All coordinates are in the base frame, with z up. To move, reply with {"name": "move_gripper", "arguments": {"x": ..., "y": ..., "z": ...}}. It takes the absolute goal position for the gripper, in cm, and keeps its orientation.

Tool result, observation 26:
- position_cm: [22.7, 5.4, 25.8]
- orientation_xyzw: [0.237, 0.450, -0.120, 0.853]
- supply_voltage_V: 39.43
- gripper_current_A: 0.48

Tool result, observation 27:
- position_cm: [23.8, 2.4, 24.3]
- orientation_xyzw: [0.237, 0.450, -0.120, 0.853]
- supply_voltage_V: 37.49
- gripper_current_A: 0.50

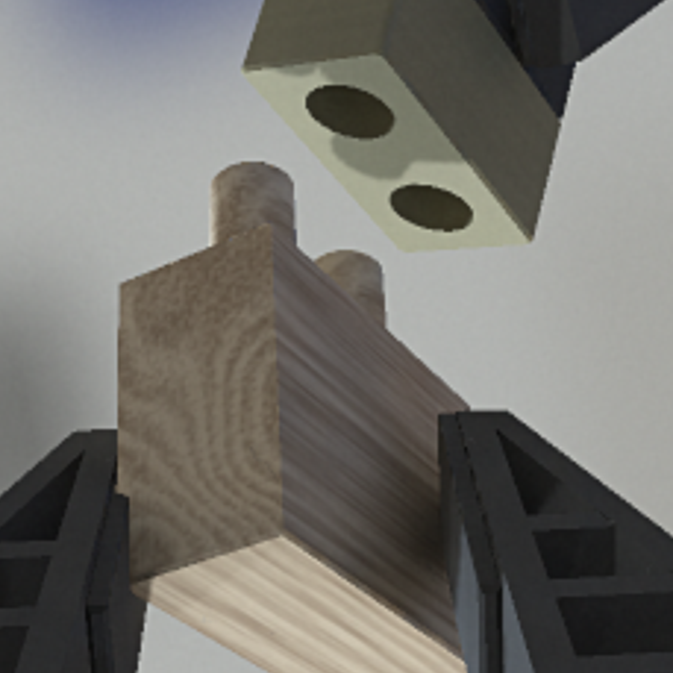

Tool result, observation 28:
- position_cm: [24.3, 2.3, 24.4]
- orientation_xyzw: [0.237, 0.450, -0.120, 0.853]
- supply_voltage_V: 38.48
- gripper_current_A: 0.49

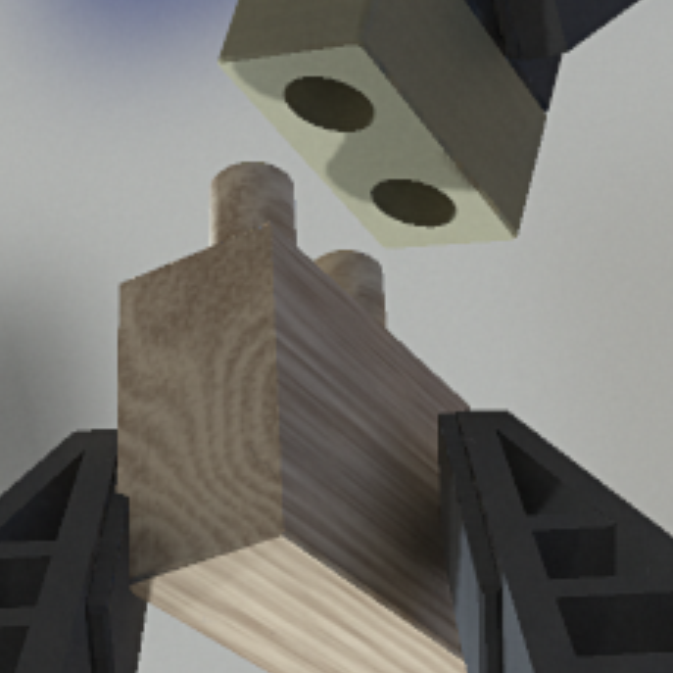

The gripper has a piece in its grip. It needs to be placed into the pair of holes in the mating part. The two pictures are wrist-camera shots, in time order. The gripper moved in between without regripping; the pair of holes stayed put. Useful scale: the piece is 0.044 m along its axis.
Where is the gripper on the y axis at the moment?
2.3 cm
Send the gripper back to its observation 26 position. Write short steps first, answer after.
Now at [24.3, 2.3, 24.4]
Move by [-1.6, 3.1, 1.4]
x: 24.3 - 1.6 = 22.7
y: 2.3 + 3.1 = 5.4
z: 24.4 + 1.4 = 25.8
=> {"name": "move_gripper", "arguments": {"x": 22.7, "y": 5.4, "z": 25.8}}
